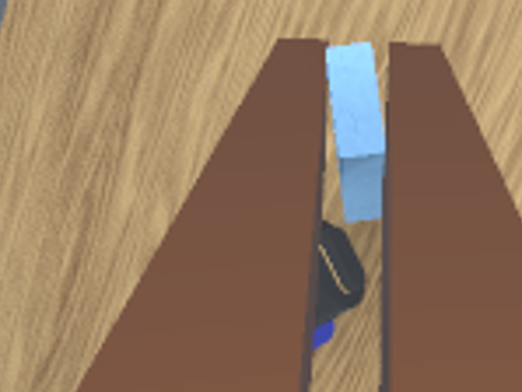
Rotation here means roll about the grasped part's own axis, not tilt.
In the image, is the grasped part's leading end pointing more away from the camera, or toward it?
Away
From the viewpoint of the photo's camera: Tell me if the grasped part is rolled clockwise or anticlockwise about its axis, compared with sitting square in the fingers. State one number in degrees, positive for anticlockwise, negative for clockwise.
10
